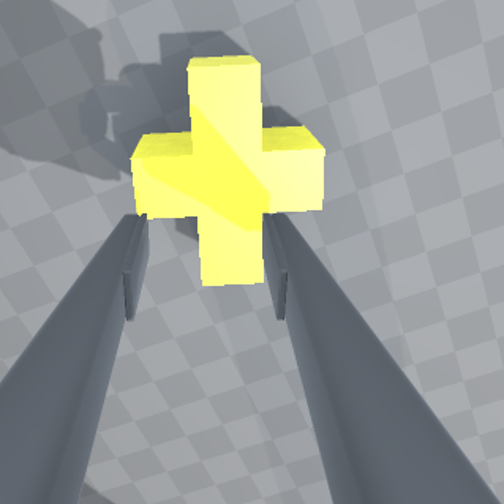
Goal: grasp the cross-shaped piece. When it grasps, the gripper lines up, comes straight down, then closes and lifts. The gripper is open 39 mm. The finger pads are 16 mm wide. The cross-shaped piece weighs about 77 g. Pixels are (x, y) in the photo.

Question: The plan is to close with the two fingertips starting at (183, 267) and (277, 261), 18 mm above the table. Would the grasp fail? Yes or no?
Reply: No
